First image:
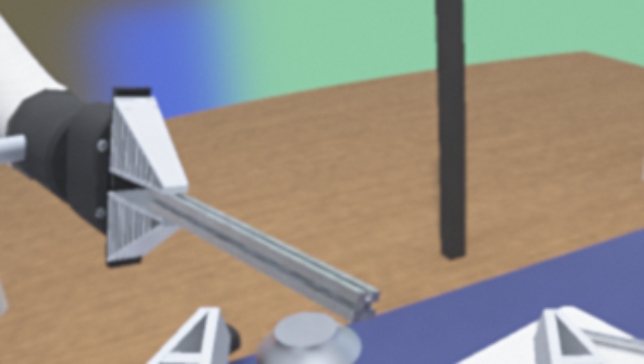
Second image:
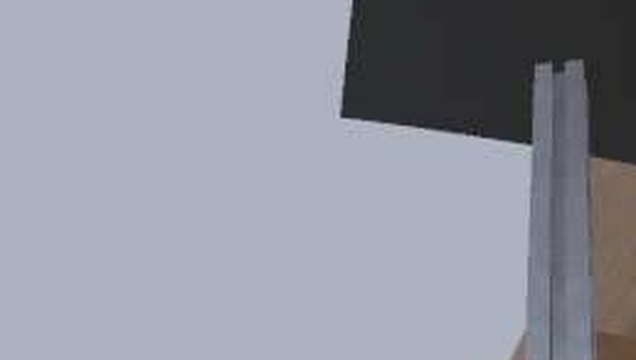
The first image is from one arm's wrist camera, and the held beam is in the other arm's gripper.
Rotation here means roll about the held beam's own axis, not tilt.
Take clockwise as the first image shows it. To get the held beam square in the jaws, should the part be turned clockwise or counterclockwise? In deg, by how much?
counterclockwise, 7.1°

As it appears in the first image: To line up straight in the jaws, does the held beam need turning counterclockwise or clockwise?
counterclockwise
